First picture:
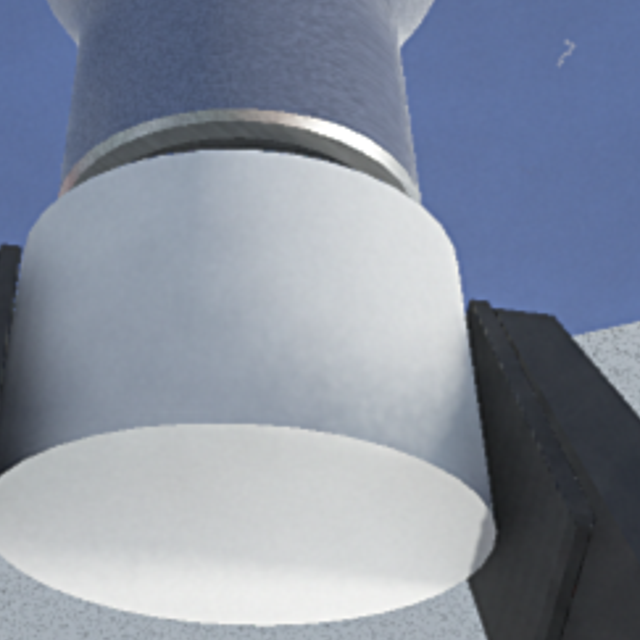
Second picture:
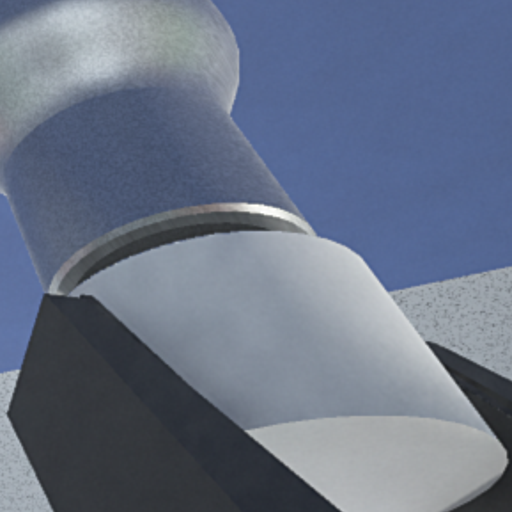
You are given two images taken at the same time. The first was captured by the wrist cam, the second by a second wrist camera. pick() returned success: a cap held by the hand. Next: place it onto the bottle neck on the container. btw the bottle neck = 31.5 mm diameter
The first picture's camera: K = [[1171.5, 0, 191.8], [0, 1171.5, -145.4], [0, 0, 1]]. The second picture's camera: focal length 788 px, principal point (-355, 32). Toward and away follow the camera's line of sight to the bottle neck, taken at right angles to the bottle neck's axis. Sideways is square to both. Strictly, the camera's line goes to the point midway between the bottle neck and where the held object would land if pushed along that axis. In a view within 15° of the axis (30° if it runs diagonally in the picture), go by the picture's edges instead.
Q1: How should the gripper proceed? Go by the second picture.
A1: It's lined up and straight, so push it straight on.
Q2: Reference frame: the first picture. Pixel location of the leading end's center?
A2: (238, 276)
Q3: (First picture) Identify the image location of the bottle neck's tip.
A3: (238, 227)
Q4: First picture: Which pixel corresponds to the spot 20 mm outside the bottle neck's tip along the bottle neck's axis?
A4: (238, 470)
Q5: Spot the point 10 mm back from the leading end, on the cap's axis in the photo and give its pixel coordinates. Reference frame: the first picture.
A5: (237, 396)
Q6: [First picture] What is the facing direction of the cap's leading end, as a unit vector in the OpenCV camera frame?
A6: [0.04, -0.65, 0.76]
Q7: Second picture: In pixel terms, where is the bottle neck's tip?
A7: (180, 283)
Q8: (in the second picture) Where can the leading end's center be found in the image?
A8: (198, 316)
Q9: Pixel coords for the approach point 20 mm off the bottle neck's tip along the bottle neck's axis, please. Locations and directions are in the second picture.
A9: (269, 447)
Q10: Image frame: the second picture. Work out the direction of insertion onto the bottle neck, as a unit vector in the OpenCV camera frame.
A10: [0.03, -0.65, 0.76]
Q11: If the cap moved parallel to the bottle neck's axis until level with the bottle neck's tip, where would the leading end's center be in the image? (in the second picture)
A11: (180, 283)
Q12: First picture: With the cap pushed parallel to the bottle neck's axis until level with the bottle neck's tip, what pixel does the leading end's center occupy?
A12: (238, 227)
